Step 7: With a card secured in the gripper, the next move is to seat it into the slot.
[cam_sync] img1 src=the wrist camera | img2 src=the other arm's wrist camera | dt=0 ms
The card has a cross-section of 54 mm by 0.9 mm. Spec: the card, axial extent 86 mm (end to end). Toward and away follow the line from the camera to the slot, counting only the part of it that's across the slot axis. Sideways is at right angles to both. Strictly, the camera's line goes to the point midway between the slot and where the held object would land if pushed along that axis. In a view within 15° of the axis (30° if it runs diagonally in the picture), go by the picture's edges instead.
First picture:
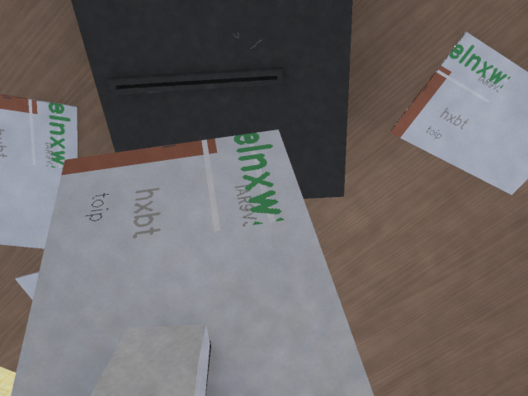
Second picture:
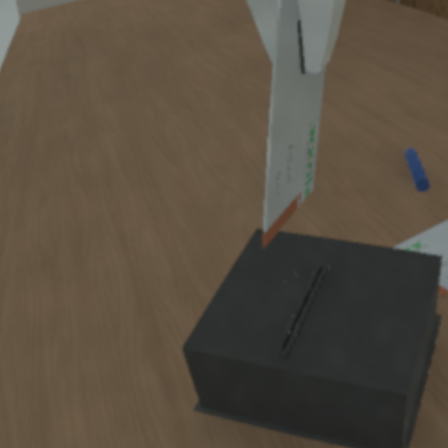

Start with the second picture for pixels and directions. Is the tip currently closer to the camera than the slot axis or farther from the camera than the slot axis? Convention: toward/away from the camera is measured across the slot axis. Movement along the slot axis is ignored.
farther
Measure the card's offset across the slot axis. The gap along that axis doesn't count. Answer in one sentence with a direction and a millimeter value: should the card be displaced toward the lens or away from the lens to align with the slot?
It should be displaced 1 mm toward the lens.
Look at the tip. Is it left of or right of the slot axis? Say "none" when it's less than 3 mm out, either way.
none
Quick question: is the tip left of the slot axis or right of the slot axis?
left
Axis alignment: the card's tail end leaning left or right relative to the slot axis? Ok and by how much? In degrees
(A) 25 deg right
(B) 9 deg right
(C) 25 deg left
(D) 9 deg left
B
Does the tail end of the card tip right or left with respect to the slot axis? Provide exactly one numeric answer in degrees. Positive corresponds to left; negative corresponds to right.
-9
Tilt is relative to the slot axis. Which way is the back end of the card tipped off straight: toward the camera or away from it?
The back end is tipped away from the camera.
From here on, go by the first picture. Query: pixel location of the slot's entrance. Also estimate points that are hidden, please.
(195, 82)
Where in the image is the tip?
(174, 145)
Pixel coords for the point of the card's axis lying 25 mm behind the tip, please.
(178, 211)
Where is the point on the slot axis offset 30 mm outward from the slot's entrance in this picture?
(183, 124)
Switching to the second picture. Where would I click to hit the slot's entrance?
(303, 304)
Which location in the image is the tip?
(290, 215)
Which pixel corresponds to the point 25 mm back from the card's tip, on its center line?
(294, 154)
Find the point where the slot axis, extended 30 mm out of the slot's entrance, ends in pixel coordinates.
(298, 249)
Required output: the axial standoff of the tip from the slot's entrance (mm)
46
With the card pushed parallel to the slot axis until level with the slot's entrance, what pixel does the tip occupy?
(298, 303)
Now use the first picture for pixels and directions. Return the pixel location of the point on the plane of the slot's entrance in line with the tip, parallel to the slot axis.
(195, 76)
